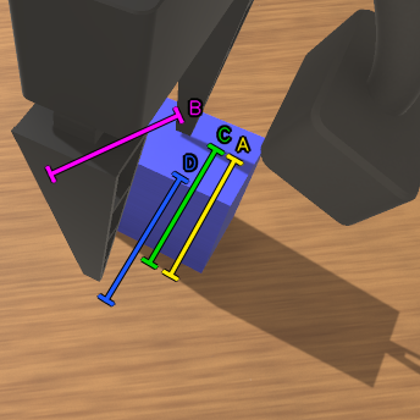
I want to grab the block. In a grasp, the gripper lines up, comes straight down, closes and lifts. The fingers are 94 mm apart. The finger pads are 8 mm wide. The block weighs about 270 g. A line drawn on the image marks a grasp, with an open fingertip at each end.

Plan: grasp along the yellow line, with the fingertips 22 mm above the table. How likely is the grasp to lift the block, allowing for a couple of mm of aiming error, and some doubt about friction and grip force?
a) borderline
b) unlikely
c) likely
c
